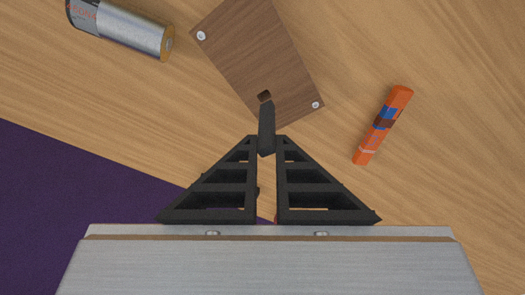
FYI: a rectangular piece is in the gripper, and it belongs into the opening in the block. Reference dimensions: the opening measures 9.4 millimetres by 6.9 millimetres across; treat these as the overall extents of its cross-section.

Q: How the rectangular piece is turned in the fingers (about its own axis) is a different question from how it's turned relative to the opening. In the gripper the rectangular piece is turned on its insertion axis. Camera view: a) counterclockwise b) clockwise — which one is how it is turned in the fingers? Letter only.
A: a
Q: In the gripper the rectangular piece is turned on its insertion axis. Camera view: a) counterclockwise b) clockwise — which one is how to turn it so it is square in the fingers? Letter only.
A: b
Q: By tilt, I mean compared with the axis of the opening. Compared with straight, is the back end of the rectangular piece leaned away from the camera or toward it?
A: Away from the camera
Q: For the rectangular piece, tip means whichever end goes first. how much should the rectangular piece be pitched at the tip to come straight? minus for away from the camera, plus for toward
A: -3°
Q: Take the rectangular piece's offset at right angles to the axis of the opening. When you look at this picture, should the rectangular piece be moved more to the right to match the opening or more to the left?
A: left
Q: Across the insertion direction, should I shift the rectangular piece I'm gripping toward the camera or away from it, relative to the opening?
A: I should shift it away from the camera.
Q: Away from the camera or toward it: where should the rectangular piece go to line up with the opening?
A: Away from it
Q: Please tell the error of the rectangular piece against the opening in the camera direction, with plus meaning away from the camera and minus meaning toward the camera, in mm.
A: -4 mm
